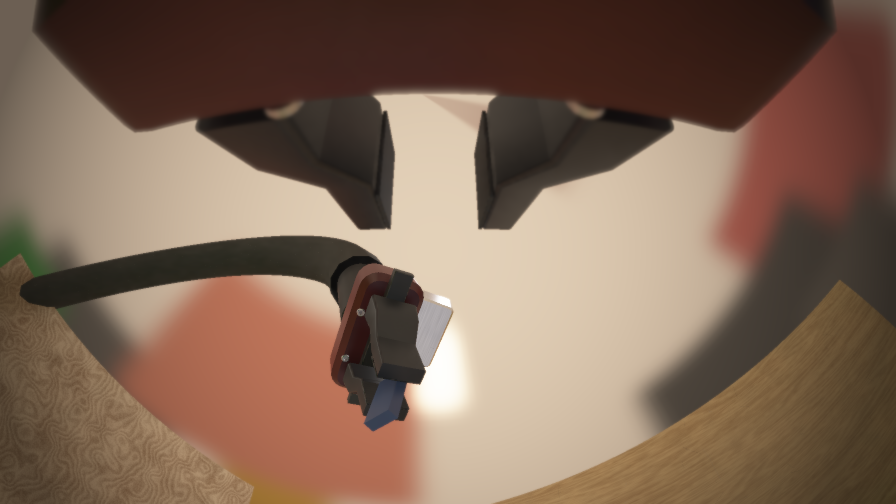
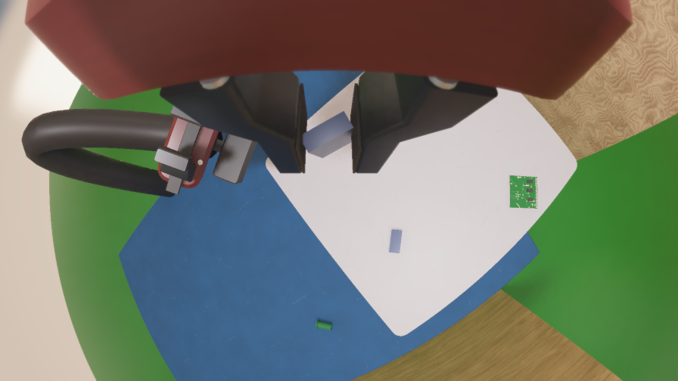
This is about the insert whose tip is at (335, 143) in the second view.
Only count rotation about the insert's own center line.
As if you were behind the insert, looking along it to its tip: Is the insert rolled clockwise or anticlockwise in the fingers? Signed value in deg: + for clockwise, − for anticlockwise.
-29
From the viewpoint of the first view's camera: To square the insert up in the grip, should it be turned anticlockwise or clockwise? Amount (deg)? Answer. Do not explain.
anticlockwise, 29 deg
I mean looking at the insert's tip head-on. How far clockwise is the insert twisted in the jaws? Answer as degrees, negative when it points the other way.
29
